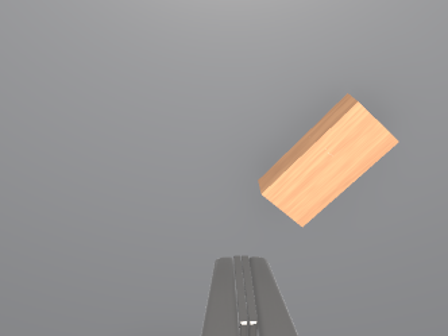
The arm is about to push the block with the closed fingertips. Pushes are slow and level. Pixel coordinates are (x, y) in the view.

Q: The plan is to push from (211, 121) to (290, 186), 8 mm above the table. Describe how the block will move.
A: It slides, and turns counterclockwise by about 25° (seen from above).
